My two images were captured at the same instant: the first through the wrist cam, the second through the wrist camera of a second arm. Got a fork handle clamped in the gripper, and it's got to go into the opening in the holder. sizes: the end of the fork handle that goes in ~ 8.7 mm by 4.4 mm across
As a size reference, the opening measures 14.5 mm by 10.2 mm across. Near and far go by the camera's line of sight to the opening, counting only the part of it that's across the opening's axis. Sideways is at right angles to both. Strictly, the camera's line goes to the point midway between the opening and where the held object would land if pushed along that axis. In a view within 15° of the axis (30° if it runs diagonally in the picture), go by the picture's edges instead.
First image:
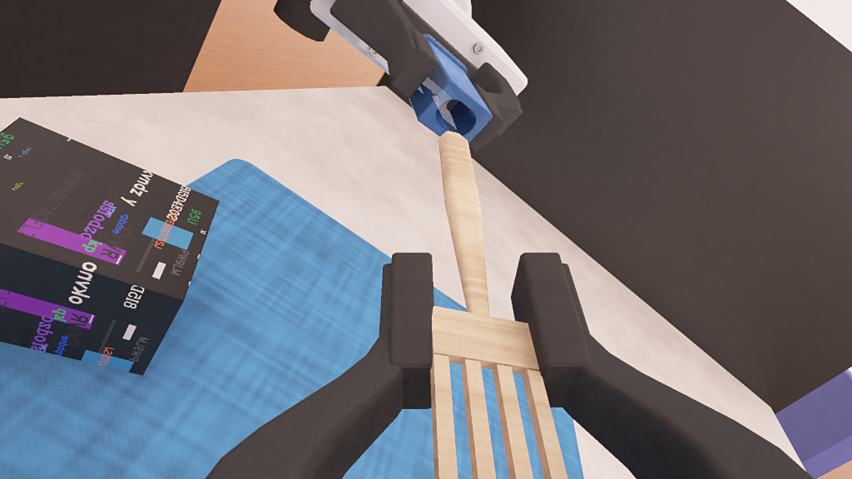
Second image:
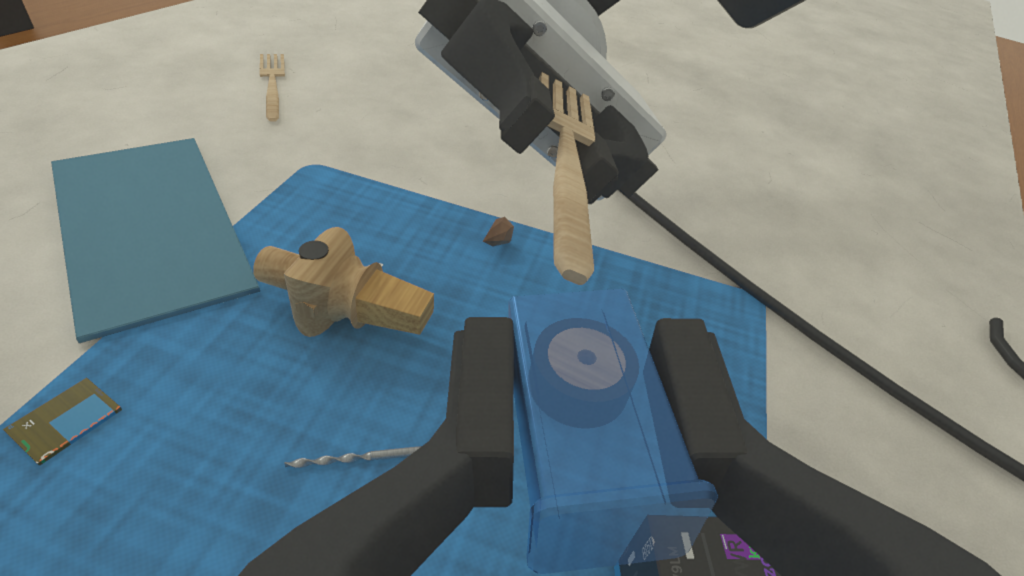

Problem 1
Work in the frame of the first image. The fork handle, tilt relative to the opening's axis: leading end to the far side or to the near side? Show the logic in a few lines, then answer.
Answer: Leading end at [452, 136]
50 mm back along its center line: [468, 244]
If it were straight, that would be at [508, 250]
The difference has a component of 20.2 px to the near side
At about 3.2 px/mm, that's 20.2 / 3.2 = 6.3 mm
Its tail end leans asin(6.3 / 50) = 7° that way, so its leading end points to the far side
So: far side
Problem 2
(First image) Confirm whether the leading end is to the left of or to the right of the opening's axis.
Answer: left
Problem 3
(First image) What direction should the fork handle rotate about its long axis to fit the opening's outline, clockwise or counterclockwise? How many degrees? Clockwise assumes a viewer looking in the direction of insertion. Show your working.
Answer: Across its leading end, its midline runs from [444, 134] to [460, 138]
Matched to the opening, that would run from [446, 131] to [458, 141]
So it's rolled about 25° counterclockwise
So: 25° clockwise
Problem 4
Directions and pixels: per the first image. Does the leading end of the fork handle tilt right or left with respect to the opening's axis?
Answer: right
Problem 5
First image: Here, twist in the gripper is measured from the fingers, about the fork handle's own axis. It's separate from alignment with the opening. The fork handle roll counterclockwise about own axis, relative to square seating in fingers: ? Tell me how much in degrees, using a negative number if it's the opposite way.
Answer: -15
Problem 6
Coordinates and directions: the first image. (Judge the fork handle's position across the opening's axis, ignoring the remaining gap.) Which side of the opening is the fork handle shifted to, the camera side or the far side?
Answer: The camera side, 3.7 mm.
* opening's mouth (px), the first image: [455, 118]
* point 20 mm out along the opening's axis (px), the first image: [473, 150]
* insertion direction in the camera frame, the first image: [-0.21, -0.65, 0.73]
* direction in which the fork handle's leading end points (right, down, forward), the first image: [-0.03, -0.63, 0.78]
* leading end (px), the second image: [574, 277]
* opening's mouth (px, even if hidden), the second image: [564, 323]
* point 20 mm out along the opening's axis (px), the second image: [546, 252]
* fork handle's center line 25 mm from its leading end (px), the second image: [571, 212]
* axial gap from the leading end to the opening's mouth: 13.9 mm
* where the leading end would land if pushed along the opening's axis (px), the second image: [589, 328]
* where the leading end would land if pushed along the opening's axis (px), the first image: [441, 114]
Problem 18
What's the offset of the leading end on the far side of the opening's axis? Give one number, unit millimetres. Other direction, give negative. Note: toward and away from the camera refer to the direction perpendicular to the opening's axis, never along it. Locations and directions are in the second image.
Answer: 3.0
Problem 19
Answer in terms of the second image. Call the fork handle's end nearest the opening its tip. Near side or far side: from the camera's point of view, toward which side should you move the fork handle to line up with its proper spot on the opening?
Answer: Near side
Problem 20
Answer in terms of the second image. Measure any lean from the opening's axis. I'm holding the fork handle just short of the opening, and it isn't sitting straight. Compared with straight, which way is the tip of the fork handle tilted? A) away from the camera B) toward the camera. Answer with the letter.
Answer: B
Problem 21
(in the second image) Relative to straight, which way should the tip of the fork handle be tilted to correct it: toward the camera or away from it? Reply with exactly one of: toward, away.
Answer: away
